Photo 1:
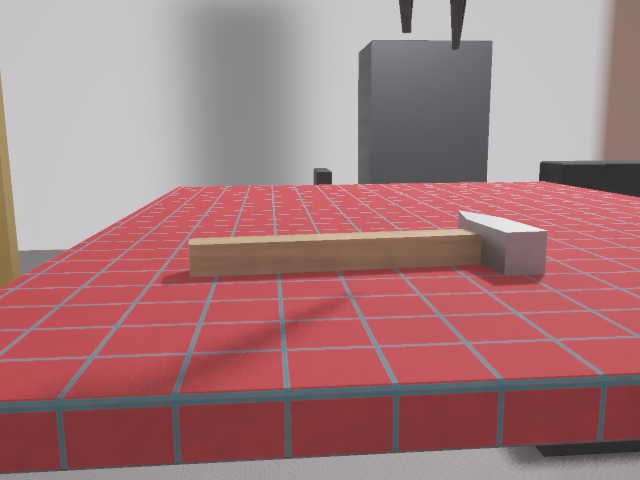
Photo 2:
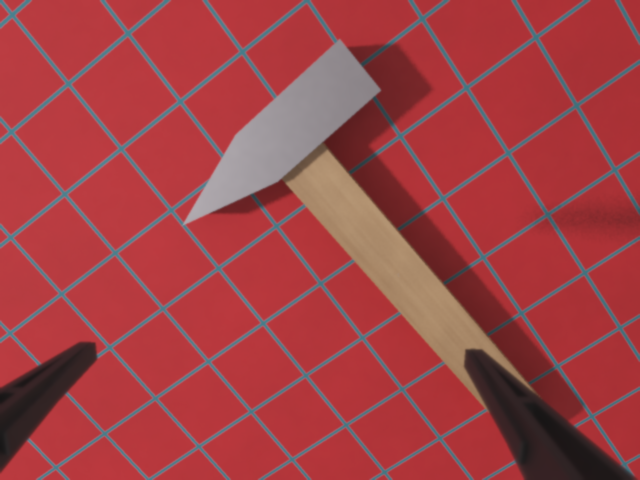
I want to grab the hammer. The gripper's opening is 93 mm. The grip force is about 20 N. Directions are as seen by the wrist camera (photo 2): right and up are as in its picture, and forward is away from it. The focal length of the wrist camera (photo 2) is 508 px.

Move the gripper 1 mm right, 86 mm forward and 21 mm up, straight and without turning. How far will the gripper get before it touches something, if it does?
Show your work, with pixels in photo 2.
Path of the gripper's tip: [280, 354] to [297, 258]
Height above the table: 165 mm to 77 mm
Nothing is in the way.
Answer: All the way

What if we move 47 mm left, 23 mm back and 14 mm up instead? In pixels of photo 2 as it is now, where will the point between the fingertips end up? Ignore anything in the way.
[48, 312]

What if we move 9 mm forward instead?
[283, 346]

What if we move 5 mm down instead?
[280, 373]

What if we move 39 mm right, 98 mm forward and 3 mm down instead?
[384, 310]
